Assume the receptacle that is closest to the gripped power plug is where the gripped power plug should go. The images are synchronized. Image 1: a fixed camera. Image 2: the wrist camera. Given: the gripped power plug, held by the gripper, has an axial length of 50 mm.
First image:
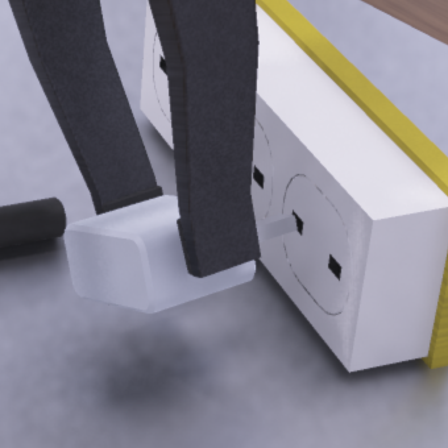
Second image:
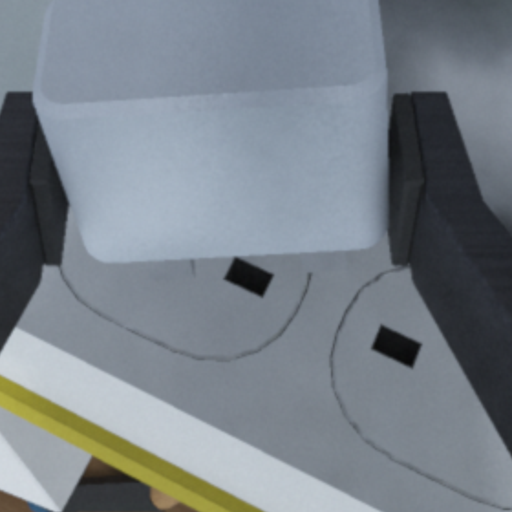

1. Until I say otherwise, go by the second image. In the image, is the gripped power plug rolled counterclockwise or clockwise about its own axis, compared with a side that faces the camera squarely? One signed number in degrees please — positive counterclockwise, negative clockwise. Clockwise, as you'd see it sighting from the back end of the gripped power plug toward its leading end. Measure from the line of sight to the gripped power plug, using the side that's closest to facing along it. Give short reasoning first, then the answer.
Across its leading end, its midline runs from [152, 270] to [345, 259]
Square to the camera, that would run from [153, 282] to [343, 247]
So it's rolled about 9° clockwise
Answer: -9
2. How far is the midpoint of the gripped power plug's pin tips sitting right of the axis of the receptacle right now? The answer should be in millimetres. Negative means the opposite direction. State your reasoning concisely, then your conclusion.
Leading end at [248, 265], receptacle at [184, 246]
Gap along the axis ≈ 9.6 mm
Pushed straight in, it lands at [242, 294]
Its miss has a component of 64.3 px right
Scale that way ≈ 6.5 px/mm
Offset = 64.3 / 6.5 = 9.9 mm
Answer: 9.9
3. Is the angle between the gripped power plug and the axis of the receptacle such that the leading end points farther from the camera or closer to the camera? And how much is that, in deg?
3 degrees closer
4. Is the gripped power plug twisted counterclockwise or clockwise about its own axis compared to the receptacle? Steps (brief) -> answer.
Across its leading end, its midline runs from [152, 270] to [345, 259]
Matched to the receptacle, that would run from [163, 234] to [339, 297]
So it's rolled about 25° counterclockwise
Answer: counterclockwise
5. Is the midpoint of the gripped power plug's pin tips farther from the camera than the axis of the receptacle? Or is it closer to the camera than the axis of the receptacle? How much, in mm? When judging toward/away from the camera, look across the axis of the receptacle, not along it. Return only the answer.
6.4 mm closer
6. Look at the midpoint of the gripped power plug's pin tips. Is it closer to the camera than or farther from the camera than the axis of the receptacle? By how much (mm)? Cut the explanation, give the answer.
6.4 mm closer
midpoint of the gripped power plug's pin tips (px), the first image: [264, 218]
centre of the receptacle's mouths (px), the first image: [315, 244]
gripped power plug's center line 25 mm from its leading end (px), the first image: [186, 243]
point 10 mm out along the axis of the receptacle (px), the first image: [280, 251]
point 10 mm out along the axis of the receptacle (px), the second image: [188, 214]
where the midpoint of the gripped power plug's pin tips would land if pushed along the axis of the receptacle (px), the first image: [297, 212]
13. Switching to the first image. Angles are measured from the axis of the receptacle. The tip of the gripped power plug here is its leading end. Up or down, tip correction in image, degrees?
Down 6°
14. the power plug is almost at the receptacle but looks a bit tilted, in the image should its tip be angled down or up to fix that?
its tip should be angled down.
